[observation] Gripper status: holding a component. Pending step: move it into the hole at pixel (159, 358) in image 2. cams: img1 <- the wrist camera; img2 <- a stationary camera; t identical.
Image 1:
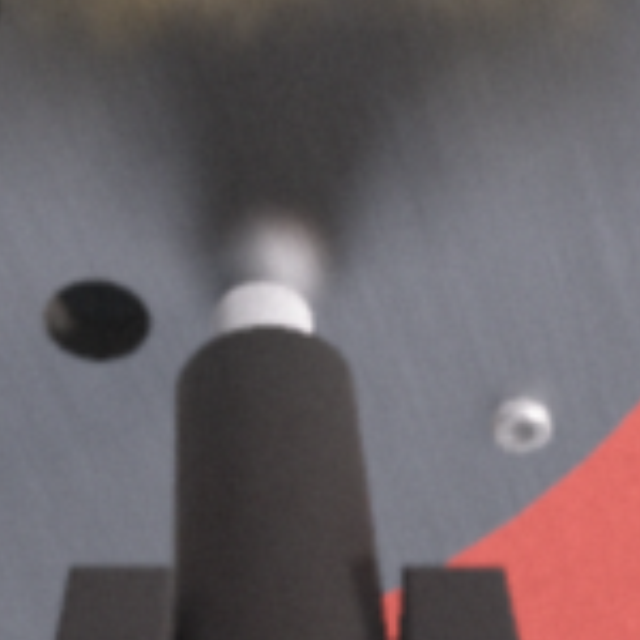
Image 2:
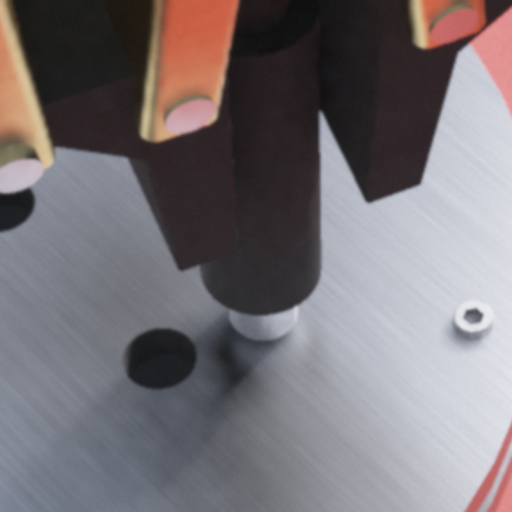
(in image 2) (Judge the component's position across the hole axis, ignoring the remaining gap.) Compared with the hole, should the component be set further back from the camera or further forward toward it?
Further forward
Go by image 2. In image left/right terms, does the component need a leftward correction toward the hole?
Yes
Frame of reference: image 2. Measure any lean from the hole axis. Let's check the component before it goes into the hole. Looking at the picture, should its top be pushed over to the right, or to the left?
Left
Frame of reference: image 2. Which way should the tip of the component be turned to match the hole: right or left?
Right
